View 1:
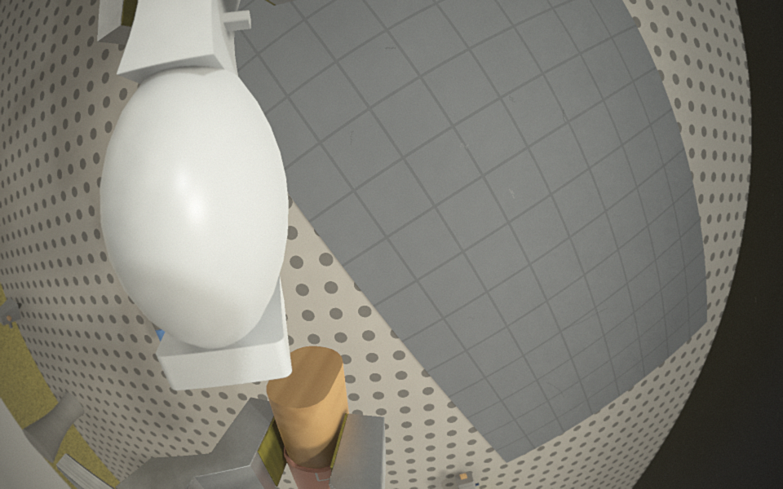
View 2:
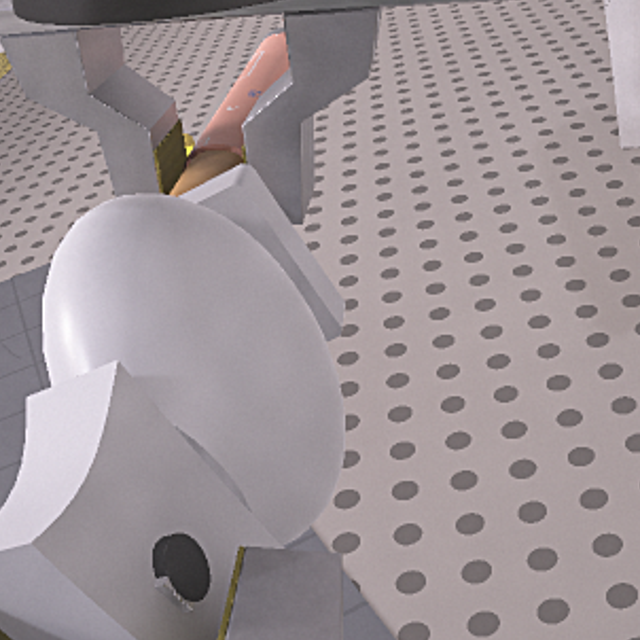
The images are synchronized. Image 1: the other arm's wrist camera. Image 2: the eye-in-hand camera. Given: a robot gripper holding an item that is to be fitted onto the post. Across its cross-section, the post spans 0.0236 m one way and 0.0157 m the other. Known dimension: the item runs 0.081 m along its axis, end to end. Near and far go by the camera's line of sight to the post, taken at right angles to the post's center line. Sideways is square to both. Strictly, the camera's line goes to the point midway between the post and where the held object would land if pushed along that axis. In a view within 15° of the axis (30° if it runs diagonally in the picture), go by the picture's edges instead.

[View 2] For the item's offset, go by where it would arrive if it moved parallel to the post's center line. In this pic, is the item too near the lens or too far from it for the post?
Too near

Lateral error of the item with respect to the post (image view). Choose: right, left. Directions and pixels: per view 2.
Right

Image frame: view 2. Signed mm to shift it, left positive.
9 mm

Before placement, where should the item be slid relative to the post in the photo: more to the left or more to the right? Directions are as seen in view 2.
It should be slid more to the left.

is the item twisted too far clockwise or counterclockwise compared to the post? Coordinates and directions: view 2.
counterclockwise
